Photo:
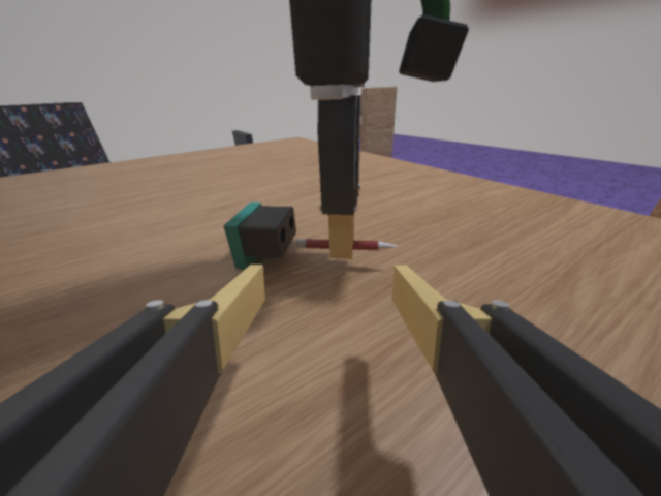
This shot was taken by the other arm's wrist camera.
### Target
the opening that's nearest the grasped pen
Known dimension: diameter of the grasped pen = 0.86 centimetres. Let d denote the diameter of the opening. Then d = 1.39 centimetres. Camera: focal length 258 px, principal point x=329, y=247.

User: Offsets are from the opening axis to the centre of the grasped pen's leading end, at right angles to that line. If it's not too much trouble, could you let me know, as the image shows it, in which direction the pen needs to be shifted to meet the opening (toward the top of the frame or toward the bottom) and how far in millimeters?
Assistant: Toward the top of the frame, 6.7 mm
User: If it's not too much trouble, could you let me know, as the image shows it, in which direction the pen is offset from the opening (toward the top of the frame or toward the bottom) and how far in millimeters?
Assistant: Toward the bottom of the frame, 6.7 mm
